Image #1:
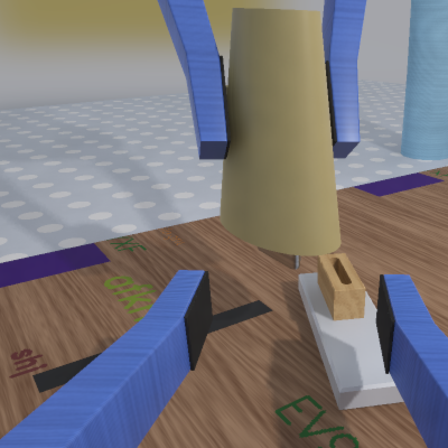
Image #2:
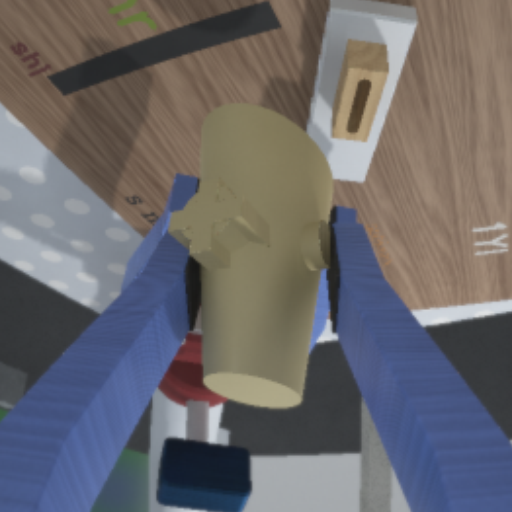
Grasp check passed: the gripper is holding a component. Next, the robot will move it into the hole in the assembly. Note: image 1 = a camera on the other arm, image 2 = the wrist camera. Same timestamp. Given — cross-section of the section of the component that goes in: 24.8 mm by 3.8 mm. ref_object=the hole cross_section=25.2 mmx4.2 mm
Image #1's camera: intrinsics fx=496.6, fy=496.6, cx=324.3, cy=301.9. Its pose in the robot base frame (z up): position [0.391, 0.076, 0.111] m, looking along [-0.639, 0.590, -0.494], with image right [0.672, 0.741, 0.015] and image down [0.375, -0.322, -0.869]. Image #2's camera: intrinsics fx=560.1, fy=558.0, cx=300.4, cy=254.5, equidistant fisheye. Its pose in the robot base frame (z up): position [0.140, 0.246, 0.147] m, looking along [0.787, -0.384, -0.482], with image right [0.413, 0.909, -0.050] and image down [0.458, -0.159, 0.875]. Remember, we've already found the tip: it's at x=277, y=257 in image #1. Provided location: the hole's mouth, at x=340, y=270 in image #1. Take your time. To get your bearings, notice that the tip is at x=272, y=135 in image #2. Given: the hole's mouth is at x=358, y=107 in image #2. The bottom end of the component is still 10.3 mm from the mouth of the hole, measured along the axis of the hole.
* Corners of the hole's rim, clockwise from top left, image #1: x=328, y=258, x=338, y=257, x=352, y=283, x=342, y=284
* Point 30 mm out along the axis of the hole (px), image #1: x=342, y=198
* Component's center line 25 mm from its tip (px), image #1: x=277, y=192
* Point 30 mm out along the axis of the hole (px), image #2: x=359, y=183
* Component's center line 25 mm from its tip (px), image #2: x=267, y=201
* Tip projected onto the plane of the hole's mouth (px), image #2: x=275, y=111
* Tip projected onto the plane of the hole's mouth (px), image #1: x=278, y=282
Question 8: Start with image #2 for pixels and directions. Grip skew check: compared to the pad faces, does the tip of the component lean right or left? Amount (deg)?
1° right
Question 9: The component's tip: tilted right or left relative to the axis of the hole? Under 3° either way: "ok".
ok
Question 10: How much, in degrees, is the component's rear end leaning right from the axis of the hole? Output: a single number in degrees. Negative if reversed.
1
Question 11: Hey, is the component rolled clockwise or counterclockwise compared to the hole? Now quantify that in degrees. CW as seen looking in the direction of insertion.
29° counterclockwise
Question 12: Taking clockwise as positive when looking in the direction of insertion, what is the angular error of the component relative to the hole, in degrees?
-29°
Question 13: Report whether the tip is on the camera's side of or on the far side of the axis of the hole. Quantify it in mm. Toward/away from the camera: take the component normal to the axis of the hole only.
3.8 mm to the far side
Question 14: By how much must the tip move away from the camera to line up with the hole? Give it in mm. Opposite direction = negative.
-3.8
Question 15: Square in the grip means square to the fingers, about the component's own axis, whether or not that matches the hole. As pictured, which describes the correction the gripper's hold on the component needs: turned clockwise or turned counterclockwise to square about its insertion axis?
It needs to be turned clockwise.
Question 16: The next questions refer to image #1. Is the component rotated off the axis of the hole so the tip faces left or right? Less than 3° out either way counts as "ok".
ok
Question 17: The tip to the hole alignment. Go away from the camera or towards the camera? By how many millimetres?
10.8 mm away
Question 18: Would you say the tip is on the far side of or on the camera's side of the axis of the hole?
Camera's side
